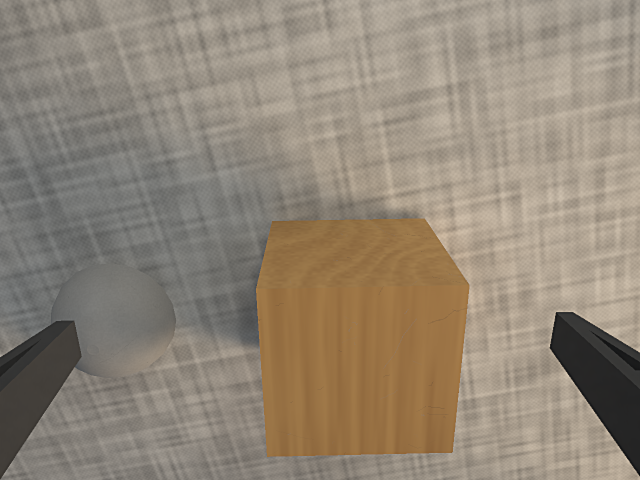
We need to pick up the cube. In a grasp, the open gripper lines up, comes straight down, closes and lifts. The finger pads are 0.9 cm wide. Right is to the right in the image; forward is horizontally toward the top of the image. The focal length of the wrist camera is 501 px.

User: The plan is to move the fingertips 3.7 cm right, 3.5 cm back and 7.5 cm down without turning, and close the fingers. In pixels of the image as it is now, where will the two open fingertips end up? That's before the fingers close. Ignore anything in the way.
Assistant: (281, 310) and (544, 306)

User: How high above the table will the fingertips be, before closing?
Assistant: 1.4 cm

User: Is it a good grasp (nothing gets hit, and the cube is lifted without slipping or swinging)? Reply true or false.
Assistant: false

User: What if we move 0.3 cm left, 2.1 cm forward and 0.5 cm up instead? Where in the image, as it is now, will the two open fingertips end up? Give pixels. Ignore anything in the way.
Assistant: (31, 254) and (567, 246)

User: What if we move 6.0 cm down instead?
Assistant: (160, 237) and (468, 232)

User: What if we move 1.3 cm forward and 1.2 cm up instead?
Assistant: (36, 309) and (594, 300)

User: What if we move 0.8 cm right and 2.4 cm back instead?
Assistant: (134, 432) and (571, 424)

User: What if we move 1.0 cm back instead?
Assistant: (85, 380) and (545, 372)
